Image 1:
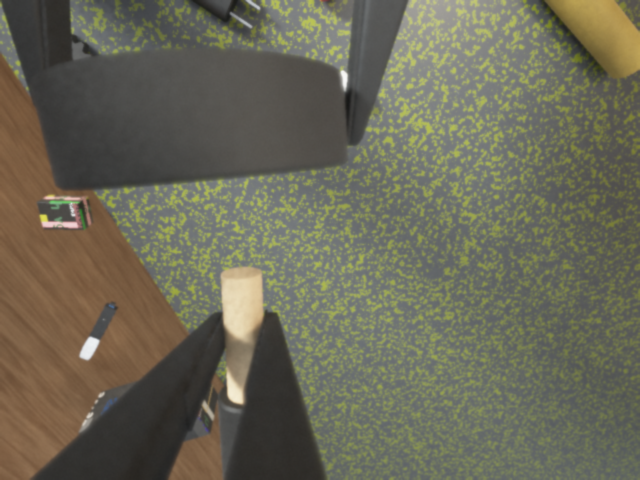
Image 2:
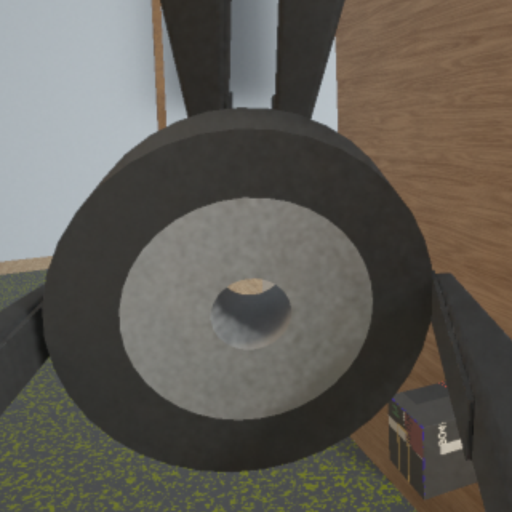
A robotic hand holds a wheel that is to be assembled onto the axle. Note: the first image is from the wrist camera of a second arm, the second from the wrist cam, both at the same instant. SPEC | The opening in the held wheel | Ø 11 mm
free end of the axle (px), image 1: [241, 272]
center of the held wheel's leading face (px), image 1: [216, 174]
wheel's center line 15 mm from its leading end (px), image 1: [205, 95]
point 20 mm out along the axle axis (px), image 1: [237, 182]
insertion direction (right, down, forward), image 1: [0.00, 0.98, 0.22]
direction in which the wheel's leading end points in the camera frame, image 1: [0.08, 0.97, 0.23]
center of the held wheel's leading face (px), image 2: [251, 264]
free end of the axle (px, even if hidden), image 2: [242, 230]
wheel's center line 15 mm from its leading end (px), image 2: [251, 311]
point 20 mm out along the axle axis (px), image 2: [231, 277]
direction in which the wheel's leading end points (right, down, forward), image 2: [-0.20, -0.27, 0.94]
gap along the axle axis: 2.17 cm
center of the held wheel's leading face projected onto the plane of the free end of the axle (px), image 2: [259, 216]
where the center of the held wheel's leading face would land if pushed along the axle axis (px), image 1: [222, 277]
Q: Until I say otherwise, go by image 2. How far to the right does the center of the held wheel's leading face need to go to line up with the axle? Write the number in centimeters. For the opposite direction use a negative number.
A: -0.27
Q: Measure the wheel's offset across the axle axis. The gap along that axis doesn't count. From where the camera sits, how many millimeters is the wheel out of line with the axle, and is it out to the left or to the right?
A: 2.7 mm, to the right
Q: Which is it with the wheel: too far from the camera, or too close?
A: Too close to the camera, 3.8 mm.
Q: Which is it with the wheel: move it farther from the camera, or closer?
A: Move it farther from the camera, 3.8 mm.
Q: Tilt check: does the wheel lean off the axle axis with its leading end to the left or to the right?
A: left
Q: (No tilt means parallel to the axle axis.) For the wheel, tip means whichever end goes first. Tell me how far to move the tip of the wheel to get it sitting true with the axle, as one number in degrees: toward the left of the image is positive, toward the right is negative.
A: -5°
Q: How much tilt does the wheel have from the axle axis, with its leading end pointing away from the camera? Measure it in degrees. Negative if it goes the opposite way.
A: 1
